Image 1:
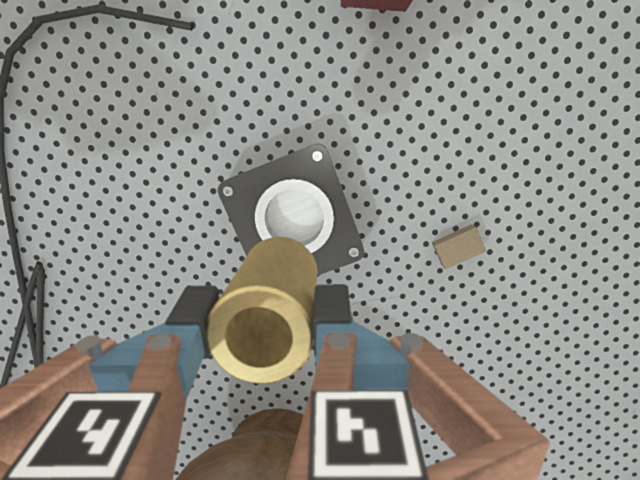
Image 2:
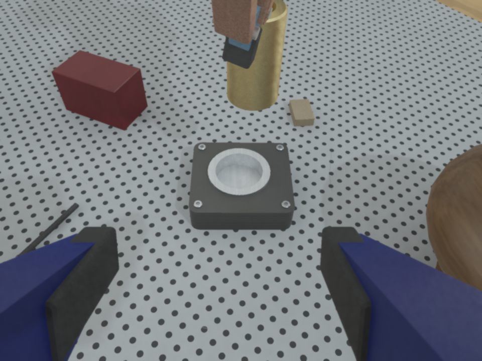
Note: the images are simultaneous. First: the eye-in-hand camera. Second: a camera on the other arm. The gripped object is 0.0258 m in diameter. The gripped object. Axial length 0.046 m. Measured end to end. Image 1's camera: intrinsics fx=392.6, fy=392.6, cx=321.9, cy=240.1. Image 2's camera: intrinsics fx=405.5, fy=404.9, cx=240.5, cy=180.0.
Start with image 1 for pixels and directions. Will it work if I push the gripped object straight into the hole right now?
Not yet. Move the gripped object 6.1 mm toward the top of the picture. Then push it straight in.
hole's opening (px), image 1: (294, 219)
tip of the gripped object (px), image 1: (280, 272)
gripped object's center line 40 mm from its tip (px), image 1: (262, 325)
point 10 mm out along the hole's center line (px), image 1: (292, 223)
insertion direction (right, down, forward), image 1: [0.01, -0.26, 0.96]
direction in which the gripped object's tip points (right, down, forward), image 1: [0.01, -0.26, 0.97]
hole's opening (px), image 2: (239, 170)
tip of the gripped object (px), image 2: (252, 94)
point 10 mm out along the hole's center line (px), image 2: (239, 159)
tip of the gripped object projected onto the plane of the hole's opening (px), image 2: (248, 173)
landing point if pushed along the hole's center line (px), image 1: (294, 230)
